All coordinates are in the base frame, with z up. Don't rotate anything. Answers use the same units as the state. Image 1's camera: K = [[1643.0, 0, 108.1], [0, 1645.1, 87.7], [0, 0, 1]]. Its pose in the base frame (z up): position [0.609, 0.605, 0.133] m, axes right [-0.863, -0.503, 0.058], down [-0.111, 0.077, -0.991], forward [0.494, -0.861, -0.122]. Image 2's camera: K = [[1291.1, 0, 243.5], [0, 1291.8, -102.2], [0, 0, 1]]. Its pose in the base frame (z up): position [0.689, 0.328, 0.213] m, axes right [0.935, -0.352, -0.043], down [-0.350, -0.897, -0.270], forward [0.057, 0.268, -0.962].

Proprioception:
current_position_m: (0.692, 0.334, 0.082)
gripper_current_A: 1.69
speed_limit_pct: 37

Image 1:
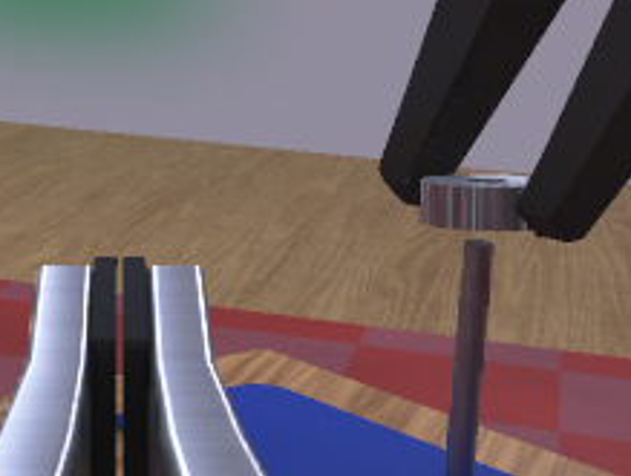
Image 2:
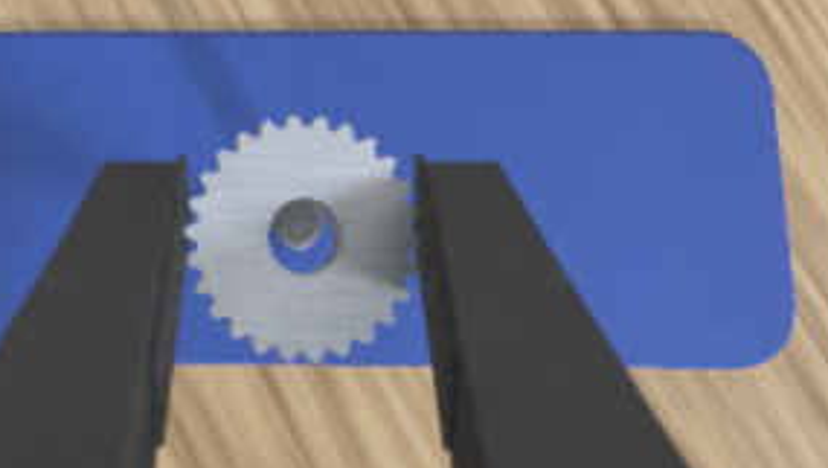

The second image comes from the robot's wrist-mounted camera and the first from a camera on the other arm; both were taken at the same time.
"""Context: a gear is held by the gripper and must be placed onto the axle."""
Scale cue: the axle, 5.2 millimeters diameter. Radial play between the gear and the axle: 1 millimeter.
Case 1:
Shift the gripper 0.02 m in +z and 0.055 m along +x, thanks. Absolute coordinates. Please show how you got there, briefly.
Now at (0.692, 0.334, 0.082)
Move by (0.055, 0.000, 0.020)
x: 0.692 + 0.055 = 0.747
y: 0.334 + 0.000 = 0.334
z: 0.082 + 0.020 = 0.102
So: (0.747, 0.334, 0.102)
